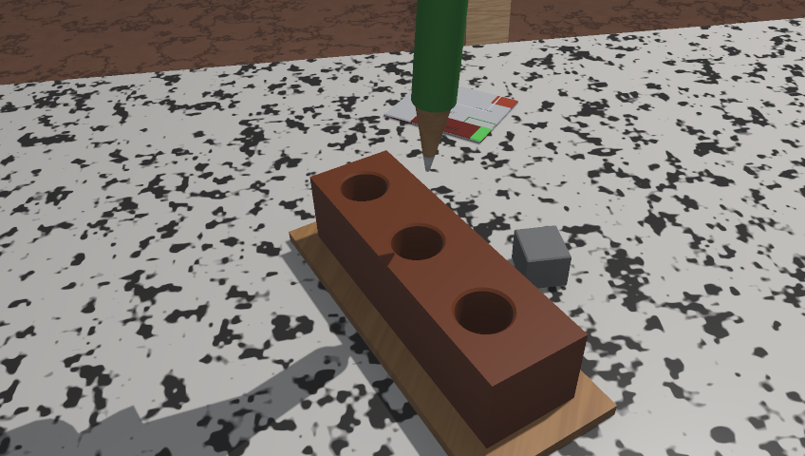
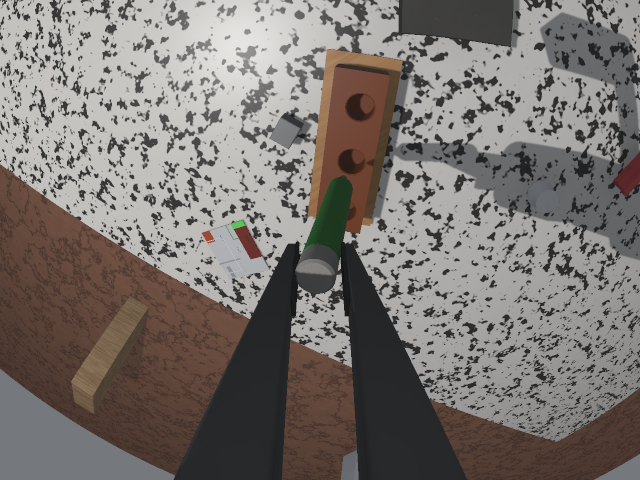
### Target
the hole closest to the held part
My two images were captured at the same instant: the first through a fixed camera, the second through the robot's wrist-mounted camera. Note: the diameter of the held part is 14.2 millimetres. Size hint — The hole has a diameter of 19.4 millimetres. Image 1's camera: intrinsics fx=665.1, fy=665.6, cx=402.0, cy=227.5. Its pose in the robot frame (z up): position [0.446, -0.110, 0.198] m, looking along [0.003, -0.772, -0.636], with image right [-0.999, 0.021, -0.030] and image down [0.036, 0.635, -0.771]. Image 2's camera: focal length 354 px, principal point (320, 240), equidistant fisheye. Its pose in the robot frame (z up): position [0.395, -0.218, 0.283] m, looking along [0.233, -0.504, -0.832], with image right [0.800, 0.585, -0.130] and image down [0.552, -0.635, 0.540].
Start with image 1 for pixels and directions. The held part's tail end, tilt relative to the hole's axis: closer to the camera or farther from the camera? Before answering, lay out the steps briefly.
Leading end at (427, 170)
50 mm back along its center line: (439, 34)
If it were straight, that would be at (426, 28)
The difference has a component of 5.0 px closer to the camera
At about 1.41 px/mm, that's 5.0 / 1.41 = 3.5 mm
Its tail end leans asin(3.5 / 50) = 4° that way, so its leading end points farther from the camera
Final answer: closer
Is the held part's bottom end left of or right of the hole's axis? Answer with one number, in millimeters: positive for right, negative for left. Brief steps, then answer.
Leading end at (427, 170), hole at (417, 240)
Gap along the axis ≈ 31.2 mm
Pushed straight in, it lands at (428, 240)
Its miss has a component of 11.0 px right
Scale that way ≈ 2.71 px/mm
Offset = 11.0 / 2.71 = 4.1 mm
Final answer: 4.1
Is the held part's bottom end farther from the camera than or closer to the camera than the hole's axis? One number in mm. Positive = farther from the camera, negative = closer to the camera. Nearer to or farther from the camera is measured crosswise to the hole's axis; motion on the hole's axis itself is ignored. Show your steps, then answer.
Image 1: leading end at (427, 170), hole at (417, 240)
Image 2: leading end at (344, 175), hole at (351, 162)
Let g be the gap along the axis, d the offset away from image 1's camera, and s the offset to the right in image 1
s ≈ 4.1 mm
In image 1 it looks 23.8 mm out along the axis: 0.76 g + 0.65 d - 0.01 s = 23.8
In image 2 it looks -3.5 mm across the axis (right is positive): -0.54 d - 0.84 s = -3.5
Solving: g = 31.3 mm, d = 0.1 mm
Final answer: 0.1
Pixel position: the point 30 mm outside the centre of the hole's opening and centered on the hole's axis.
(415, 174)
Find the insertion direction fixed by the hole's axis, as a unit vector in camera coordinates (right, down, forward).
[0.03, 0.77, 0.64]
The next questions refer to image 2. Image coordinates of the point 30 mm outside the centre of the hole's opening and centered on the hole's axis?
(349, 178)
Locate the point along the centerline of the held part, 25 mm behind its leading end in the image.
(341, 187)
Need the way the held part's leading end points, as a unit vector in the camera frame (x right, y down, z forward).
[0.14, -0.45, 0.88]
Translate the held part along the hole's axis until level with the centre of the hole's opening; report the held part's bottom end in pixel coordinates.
(347, 159)
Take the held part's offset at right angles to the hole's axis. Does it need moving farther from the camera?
Yes.
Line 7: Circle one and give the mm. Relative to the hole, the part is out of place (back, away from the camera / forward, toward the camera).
Forward, toward the camera, 1.9 mm
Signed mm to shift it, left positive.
-3.6 mm
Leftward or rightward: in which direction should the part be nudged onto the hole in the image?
Rightward
